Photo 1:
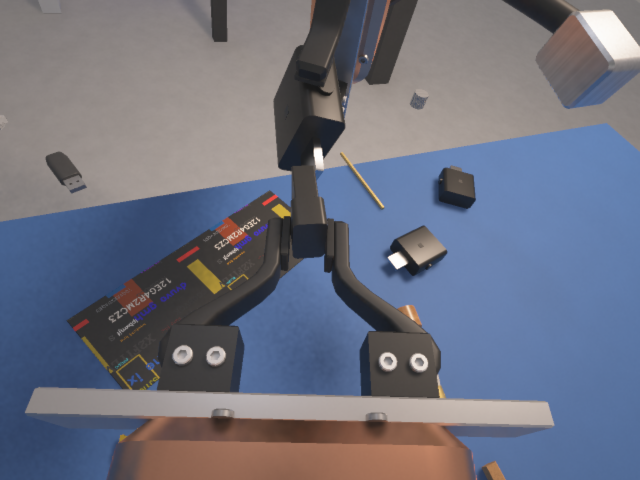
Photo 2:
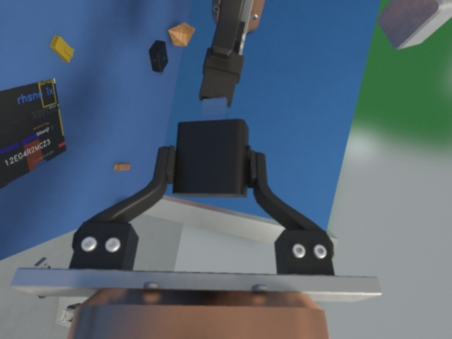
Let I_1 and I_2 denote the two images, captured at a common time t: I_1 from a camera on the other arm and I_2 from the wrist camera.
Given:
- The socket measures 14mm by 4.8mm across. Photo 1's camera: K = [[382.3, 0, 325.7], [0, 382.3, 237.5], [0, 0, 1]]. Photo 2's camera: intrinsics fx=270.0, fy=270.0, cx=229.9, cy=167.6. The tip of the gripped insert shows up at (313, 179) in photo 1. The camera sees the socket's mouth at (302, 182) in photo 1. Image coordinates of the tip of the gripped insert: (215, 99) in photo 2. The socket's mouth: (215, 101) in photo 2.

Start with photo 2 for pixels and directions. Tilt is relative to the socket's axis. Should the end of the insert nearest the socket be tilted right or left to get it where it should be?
right
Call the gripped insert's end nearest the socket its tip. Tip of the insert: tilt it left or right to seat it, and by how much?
Right by 9°
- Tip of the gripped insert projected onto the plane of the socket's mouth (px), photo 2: (215, 97)
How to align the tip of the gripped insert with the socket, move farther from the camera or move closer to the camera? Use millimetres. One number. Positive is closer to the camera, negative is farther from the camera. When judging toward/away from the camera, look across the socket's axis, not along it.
-4.1
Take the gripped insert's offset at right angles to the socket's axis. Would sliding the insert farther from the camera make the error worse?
No
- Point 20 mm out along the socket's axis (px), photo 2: (206, 137)
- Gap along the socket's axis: 1.1 mm
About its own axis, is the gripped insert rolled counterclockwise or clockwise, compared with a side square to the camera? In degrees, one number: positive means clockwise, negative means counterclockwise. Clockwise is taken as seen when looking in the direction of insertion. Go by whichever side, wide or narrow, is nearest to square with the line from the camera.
-18
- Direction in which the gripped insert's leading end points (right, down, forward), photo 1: [0.11, 0.91, -0.41]
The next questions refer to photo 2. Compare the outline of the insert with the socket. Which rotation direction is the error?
Counterclockwise
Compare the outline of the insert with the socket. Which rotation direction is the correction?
Clockwise
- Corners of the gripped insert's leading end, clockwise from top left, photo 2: (203, 99), (225, 97), (227, 99), (205, 101)
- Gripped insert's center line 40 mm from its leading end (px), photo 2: (211, 178)
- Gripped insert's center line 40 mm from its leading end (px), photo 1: (303, 96)
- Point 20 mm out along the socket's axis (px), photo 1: (297, 144)
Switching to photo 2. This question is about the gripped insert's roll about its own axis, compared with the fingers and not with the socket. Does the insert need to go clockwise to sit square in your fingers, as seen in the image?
Yes
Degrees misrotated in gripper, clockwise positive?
-19°
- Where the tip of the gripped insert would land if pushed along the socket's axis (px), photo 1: (313, 181)
